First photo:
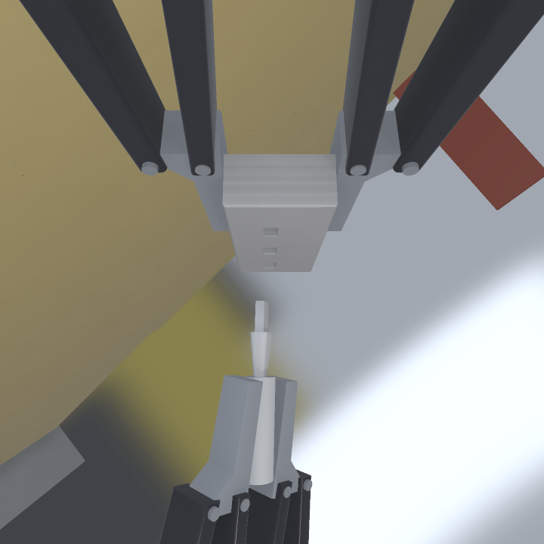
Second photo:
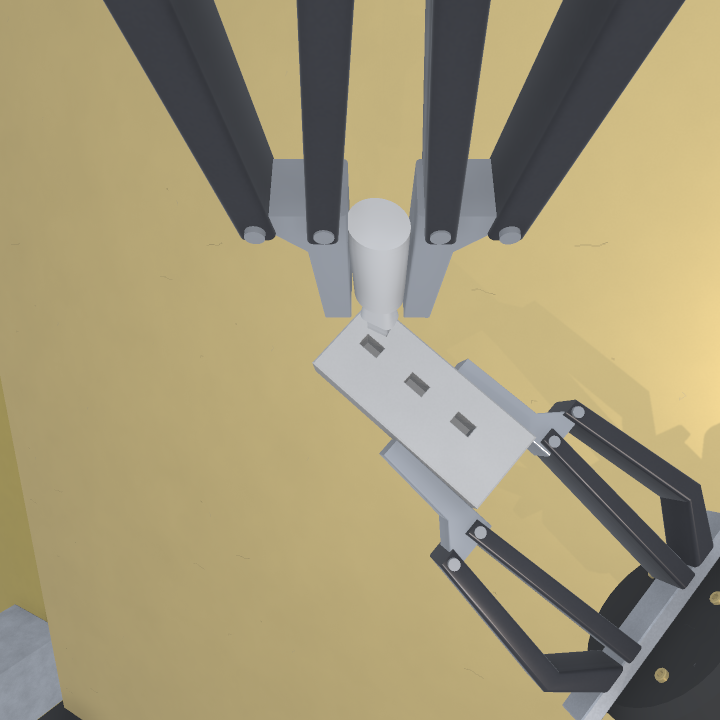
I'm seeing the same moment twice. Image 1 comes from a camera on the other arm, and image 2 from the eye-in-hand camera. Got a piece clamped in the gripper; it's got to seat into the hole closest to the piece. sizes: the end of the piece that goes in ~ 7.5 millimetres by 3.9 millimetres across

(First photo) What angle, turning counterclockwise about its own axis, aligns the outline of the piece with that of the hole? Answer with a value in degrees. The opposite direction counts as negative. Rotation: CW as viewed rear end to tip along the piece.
-14
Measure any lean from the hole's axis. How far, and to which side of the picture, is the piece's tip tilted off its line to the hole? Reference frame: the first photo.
2° to the right
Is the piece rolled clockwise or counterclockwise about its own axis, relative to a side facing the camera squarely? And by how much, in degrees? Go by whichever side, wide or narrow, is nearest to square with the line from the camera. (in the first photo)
Unclear from this view: probably between 3 degrees clockwise and 25 degrees counterclockwise. A closer look or another angle would help.
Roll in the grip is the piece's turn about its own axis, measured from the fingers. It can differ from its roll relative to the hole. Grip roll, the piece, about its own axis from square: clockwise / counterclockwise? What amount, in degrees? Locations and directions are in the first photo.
27 degrees clockwise
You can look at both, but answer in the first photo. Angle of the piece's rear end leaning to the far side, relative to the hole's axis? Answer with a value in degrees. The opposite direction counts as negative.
4
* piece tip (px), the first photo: (262, 301)
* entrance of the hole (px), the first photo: (269, 265)
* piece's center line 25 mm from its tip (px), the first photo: (260, 359)
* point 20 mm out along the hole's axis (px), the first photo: (269, 309)
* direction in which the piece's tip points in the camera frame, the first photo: [0.02, -0.98, 0.18]
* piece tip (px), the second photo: (379, 328)
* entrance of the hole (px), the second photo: (372, 345)
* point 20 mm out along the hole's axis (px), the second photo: (372, 331)
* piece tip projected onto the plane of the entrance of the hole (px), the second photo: (378, 339)
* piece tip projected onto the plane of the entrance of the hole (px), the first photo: (262, 265)
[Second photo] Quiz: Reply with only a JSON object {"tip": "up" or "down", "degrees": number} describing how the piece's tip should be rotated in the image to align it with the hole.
{"tip": "up", "degrees": 4}
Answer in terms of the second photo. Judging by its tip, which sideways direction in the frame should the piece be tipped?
Left
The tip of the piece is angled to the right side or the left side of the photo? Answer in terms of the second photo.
It is angled to the right side.
